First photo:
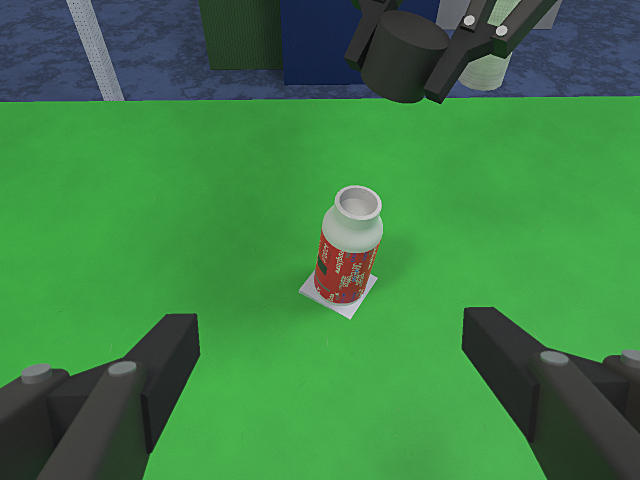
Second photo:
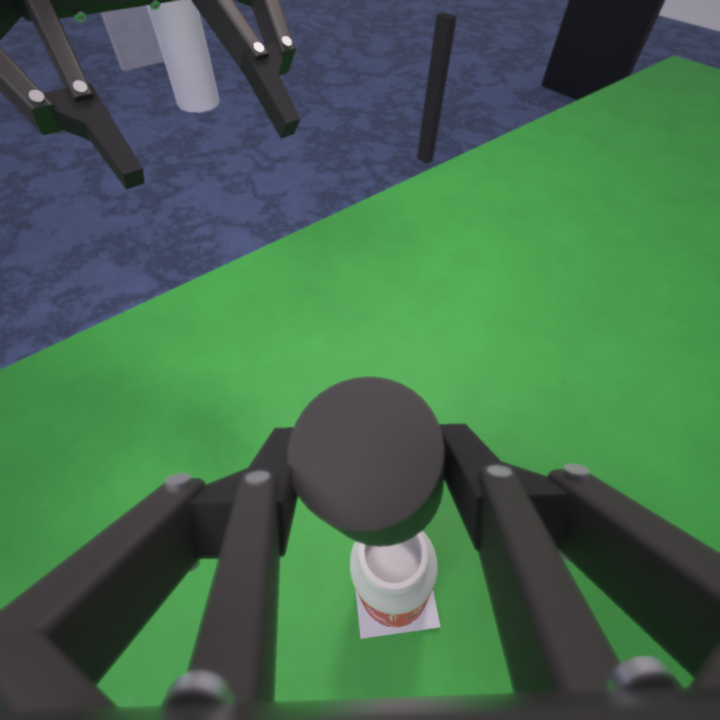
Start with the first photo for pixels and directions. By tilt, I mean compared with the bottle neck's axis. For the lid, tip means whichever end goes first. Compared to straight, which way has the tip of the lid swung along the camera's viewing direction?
Toward the camera
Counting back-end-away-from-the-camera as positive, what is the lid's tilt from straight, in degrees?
4 degrees
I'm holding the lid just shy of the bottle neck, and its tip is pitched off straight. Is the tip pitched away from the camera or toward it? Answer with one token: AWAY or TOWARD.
TOWARD
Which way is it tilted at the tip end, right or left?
left
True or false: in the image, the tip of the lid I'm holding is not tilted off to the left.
False
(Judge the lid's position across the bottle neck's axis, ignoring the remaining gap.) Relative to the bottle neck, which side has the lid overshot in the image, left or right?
Right
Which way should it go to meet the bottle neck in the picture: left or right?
Left
